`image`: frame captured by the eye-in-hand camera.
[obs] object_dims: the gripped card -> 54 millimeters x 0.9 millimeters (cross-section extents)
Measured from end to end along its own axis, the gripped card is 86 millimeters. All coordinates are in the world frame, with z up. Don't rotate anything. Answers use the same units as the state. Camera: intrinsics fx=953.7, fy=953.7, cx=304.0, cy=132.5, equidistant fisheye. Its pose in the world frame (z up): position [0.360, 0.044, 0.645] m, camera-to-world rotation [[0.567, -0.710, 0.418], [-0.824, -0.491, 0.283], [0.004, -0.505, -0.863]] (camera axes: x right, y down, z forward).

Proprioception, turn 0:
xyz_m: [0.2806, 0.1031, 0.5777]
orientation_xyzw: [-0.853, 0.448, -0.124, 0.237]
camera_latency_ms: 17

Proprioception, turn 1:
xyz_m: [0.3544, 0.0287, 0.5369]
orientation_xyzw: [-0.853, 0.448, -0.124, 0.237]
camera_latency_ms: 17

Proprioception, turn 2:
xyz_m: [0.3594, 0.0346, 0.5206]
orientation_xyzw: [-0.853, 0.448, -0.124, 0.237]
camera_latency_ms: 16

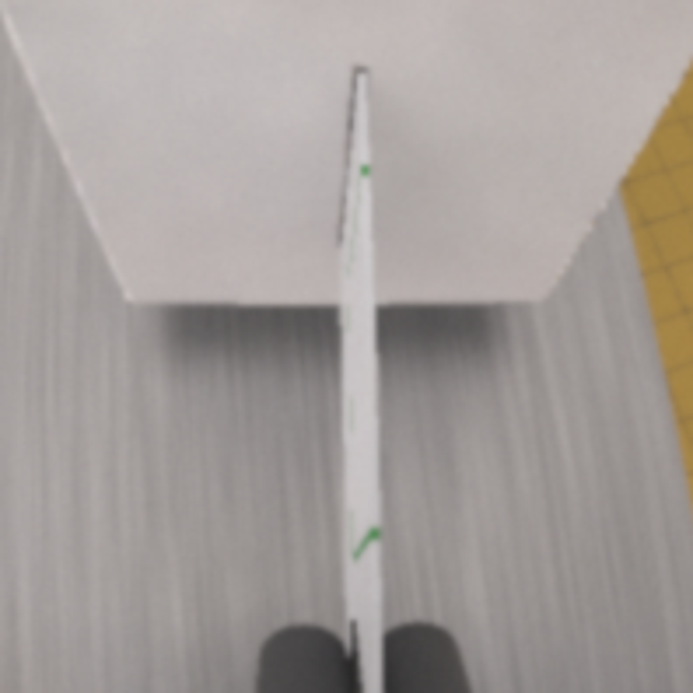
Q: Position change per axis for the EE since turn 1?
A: [0.0050, 0.0059, -0.0163]
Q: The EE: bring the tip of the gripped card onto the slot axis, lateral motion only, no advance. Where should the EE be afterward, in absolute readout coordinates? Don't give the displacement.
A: [0.3594, 0.0346, 0.5206]
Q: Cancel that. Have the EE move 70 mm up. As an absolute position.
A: [0.3594, 0.0346, 0.5906]
